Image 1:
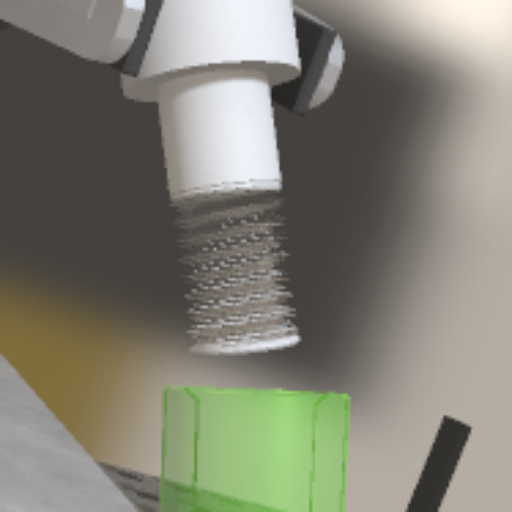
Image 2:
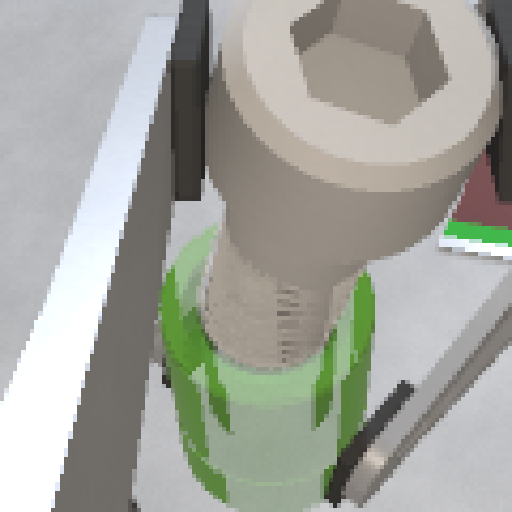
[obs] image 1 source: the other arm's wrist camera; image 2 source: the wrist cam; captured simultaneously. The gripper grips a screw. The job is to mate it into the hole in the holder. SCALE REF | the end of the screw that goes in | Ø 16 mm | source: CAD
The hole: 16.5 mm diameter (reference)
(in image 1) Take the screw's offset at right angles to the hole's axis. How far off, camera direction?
2.5 mm too far from the camera.
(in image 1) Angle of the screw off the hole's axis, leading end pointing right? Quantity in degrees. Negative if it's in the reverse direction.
+9
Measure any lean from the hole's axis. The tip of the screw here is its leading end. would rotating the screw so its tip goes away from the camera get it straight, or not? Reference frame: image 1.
no
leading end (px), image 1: (245, 349)
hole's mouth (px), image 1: (256, 390)
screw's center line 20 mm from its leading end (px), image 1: (227, 206)
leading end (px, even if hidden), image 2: (265, 308)
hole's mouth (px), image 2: (267, 305)
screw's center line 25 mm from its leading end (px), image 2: (307, 206)
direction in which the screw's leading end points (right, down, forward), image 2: [-0.19, 0.62, 0.76]
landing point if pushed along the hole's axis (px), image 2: (265, 328)
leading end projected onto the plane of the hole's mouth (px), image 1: (243, 389)
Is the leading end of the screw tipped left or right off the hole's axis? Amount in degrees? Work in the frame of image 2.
11° left
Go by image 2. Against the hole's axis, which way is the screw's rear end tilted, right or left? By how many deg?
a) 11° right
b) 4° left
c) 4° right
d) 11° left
a
